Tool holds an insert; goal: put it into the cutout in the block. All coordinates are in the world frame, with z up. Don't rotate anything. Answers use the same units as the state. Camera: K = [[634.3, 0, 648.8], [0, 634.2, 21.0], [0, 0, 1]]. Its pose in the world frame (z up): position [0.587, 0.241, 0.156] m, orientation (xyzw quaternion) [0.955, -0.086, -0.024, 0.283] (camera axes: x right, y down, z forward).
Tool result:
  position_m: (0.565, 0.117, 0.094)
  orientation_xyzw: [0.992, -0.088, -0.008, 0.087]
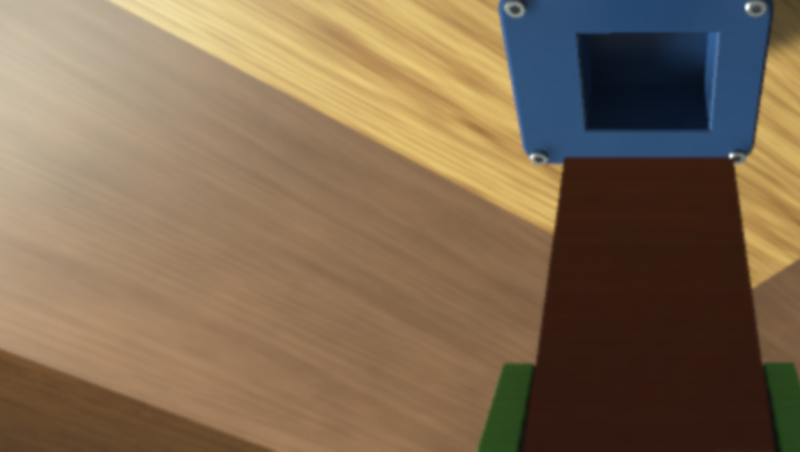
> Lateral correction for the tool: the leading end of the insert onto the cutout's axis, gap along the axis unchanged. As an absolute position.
(0.565, 0.117, 0.094)
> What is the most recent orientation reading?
[0.992, -0.088, -0.008, 0.087]
